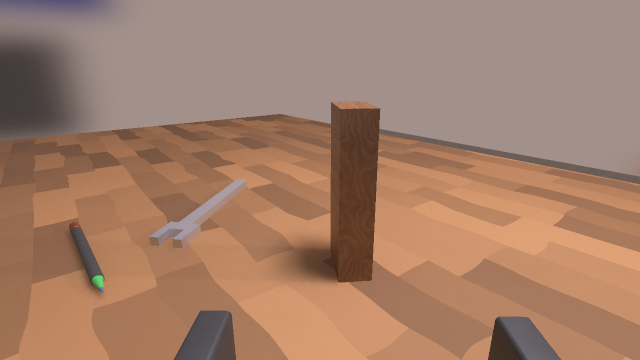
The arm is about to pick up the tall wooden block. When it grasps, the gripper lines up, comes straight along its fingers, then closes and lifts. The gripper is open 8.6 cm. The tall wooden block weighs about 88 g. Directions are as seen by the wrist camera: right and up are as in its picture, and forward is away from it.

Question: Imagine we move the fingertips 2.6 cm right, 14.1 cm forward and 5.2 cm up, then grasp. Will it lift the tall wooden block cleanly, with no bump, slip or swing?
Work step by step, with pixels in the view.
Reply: Open fingertips: (315, 183) and (431, 183)
Their height above the table: 6.8 cm
Way in: clear.
The fingers overlap it by 2.6 cm from their tips.
Width at the pads: 3.2 cm
Once gripped, the pads press on it head-on.
Weight: about 88 g
Center of mass: (351, 190)
The pads can hold that.
Answer: Yes.

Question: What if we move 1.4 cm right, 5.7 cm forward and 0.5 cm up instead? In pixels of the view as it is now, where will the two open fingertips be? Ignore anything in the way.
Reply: (290, 276) and (461, 279)

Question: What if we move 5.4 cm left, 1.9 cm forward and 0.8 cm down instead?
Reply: (111, 334) and (325, 339)

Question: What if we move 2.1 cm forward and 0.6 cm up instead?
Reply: (248, 297) and (462, 302)

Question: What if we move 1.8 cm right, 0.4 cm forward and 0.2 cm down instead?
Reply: (288, 336) and (533, 341)
